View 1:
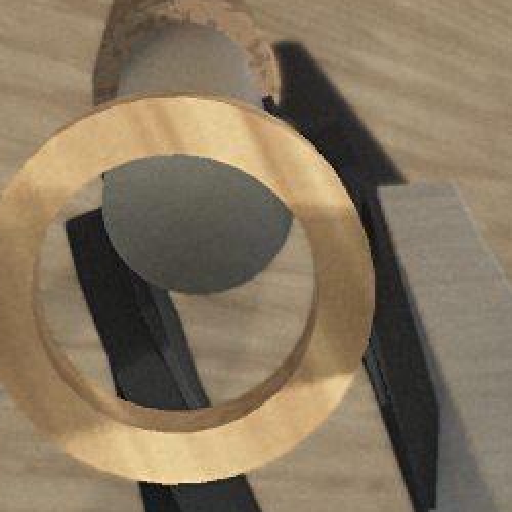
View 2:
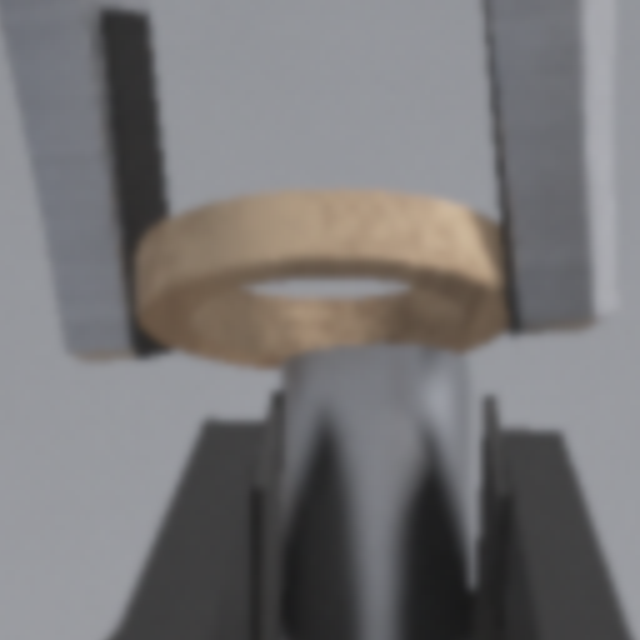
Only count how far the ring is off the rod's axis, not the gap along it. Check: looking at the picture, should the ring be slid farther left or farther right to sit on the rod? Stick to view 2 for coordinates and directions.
Farther right

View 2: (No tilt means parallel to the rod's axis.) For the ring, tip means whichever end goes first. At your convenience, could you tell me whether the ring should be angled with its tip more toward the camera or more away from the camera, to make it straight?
Away

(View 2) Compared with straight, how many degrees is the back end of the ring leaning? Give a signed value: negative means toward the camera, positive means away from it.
+3.0°

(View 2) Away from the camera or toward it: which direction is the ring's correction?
Away from the camera.

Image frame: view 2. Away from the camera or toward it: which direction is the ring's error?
Toward the camera.

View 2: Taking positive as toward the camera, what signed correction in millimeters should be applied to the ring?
-4.2 mm
